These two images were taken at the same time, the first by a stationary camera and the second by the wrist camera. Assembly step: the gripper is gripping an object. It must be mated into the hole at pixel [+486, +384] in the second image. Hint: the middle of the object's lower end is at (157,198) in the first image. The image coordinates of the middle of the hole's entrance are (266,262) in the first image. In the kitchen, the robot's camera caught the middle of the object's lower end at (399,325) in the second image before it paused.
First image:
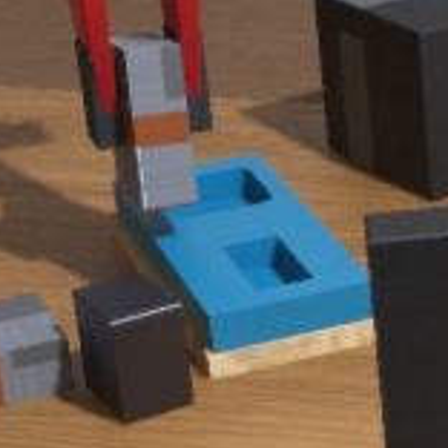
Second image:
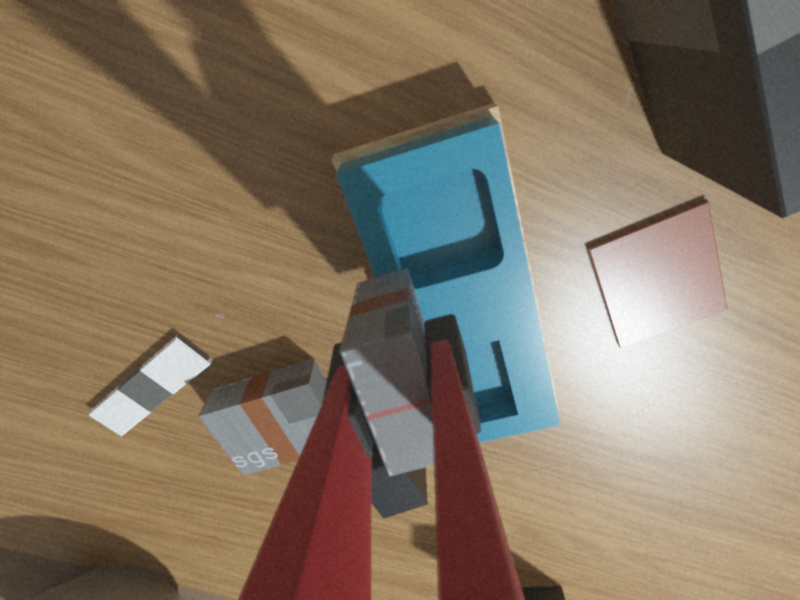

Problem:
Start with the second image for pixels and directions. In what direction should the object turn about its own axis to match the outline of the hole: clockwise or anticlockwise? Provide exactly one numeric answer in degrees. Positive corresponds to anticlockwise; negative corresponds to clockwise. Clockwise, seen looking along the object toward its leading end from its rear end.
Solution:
0
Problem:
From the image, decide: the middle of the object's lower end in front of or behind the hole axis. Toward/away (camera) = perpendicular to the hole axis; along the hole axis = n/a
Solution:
in front
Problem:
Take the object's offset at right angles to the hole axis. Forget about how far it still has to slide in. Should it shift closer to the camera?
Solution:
No
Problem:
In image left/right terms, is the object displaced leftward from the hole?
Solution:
Yes
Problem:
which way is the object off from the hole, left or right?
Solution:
left
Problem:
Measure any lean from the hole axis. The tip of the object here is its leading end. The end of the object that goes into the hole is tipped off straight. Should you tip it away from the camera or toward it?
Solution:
toward
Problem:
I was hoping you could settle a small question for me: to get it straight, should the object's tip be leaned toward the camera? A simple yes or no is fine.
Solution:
Yes
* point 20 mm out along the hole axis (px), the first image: (259,198)
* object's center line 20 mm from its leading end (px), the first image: (149,132)
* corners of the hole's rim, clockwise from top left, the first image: (220,246), (277,235), (314,278), (255,291)
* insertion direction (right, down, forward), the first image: [0.03, 0.92, 0.40]
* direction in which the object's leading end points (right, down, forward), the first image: [0.06, 0.97, 0.24]
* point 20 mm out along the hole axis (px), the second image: (495,424)
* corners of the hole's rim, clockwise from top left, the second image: (451,351), (499,339), (518,414), (474,424)
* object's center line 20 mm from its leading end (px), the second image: (399,354)
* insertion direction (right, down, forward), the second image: [0.00, -0.50, 0.87]
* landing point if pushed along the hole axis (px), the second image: (399,309)
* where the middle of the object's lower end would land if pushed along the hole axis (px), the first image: (161,229)
